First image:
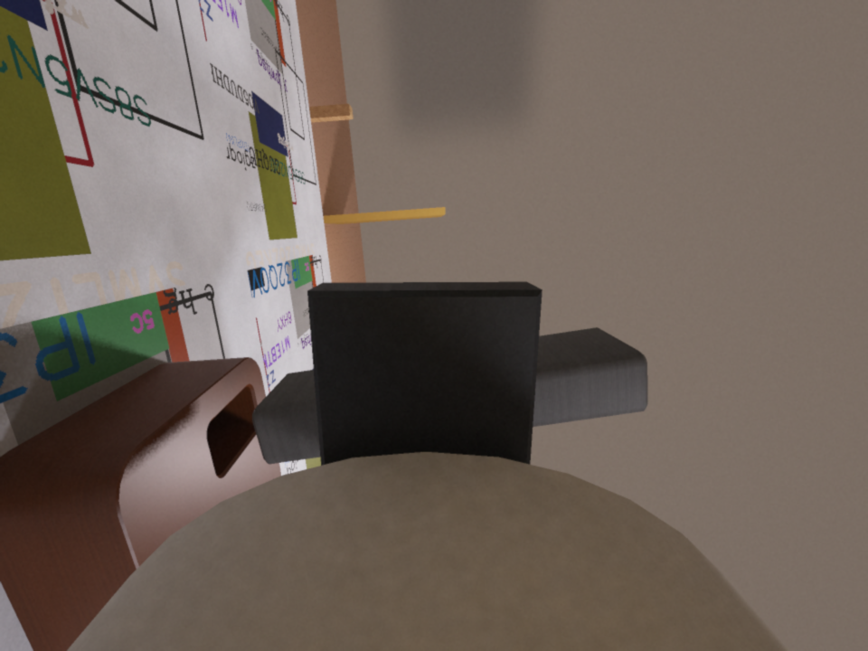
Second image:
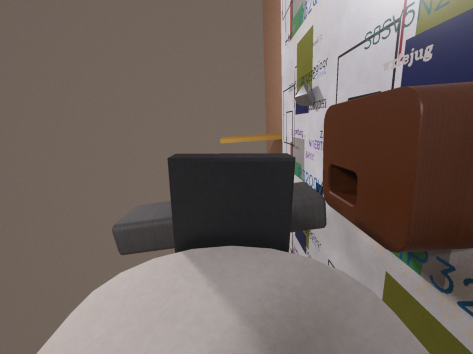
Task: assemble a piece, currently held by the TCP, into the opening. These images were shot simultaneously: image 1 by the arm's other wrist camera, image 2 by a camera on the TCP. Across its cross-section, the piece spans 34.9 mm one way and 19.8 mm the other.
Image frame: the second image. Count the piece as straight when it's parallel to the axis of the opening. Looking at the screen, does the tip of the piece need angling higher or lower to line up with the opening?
Lower

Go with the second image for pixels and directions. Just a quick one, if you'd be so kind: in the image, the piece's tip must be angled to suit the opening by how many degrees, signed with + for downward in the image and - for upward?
+4.4°

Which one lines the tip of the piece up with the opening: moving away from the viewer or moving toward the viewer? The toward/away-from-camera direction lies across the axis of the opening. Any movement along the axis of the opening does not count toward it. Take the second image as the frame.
away

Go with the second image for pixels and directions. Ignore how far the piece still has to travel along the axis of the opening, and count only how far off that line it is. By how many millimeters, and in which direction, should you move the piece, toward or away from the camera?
5.8 mm away from the camera

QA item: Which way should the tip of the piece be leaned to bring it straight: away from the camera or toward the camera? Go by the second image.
The tip should be leaned 1.8° away from the camera.

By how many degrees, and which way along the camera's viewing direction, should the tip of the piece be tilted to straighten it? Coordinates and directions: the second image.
1.8° away from the camera

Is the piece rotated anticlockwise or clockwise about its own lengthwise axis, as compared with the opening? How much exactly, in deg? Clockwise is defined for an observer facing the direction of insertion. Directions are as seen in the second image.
1.9° clockwise

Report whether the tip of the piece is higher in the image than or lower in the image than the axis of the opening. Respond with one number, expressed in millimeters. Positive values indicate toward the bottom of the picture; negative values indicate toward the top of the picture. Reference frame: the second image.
+10.9

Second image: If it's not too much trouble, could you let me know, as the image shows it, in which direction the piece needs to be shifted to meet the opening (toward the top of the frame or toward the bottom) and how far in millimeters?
Toward the top of the frame, 10.9 mm
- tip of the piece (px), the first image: (277, 415)
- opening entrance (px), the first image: (237, 427)
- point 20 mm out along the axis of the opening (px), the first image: (289, 423)
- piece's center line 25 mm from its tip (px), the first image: (347, 404)
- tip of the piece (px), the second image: (314, 202)
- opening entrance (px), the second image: (340, 183)
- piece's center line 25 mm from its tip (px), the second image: (274, 207)
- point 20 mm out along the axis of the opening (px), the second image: (309, 185)
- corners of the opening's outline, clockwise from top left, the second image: (328, 164), (356, 173), (354, 207), (328, 190)
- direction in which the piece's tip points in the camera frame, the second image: [0.99, -0.15, -0.04]
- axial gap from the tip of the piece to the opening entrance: 20.0 mm
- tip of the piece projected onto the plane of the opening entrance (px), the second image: (347, 200)
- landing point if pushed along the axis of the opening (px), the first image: (220, 418)
